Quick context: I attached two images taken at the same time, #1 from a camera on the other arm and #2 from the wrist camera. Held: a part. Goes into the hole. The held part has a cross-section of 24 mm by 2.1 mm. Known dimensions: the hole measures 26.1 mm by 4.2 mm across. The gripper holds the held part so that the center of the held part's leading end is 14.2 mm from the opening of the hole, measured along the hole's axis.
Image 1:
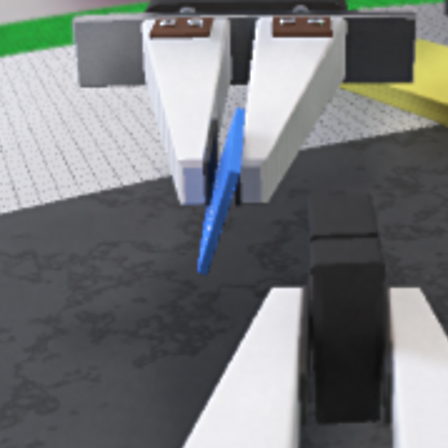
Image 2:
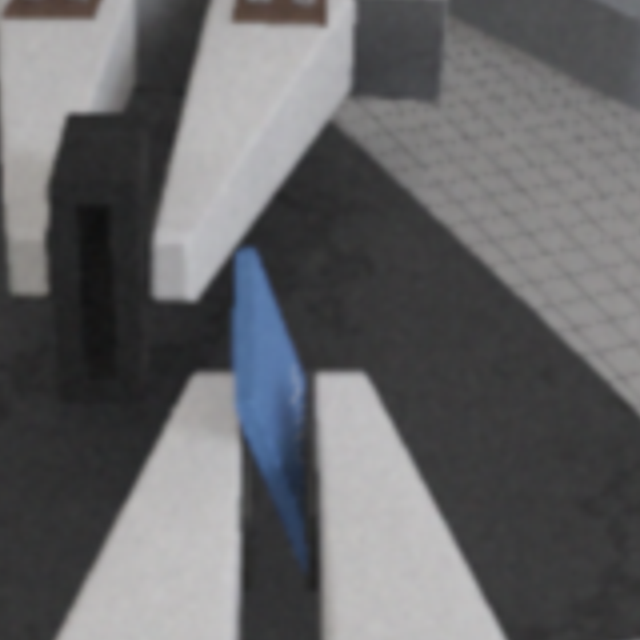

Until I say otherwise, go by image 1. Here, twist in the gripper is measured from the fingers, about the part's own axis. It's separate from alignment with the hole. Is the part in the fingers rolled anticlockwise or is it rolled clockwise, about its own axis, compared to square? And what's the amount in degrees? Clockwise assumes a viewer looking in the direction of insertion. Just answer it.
anticlockwise, 18°
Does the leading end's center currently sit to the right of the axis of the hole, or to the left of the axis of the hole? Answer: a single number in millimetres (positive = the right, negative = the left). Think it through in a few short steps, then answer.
Leading end at (218, 224), hole at (340, 273)
Gap along the axis ≈ 14.2 mm
Pushed straight in, it lands at (214, 263)
Its miss has a component of 125.8 px to the left
Scale that way ≈ 5.46 px/mm
Offset = 125.8 / 5.46 = 23.0 mm
Answer: -23.0
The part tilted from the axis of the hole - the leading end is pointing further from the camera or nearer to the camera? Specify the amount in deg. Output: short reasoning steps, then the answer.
Leading end at (218, 224)
30 mm back along its center line: (225, 159)
If it were straight, that would be at (224, 157)
The difference has a component of 1.2 px further from the camera
At about 4.02 px/mm, that's 1.2 / 4.02 = 0.3 mm
Its back end leans asin(0.3 / 30) = 1° that way, so its leading end points nearer to the camera
Answer: nearer, 1°
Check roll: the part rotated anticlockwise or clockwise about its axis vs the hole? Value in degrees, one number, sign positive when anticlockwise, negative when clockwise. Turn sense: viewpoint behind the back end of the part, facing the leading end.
+19
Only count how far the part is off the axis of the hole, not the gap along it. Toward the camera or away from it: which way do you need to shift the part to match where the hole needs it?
Away
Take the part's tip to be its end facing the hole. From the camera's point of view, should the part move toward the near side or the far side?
Toward the far side.
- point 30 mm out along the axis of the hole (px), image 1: (331, 196)
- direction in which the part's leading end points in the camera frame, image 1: [0.06, 0.59, -0.80]
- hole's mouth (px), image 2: (96, 297)
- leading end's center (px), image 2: (277, 332)
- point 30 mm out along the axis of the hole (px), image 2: (75, 428)
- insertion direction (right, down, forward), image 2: [-0.01, -0.59, 0.80]
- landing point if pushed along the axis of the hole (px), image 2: (274, 276)
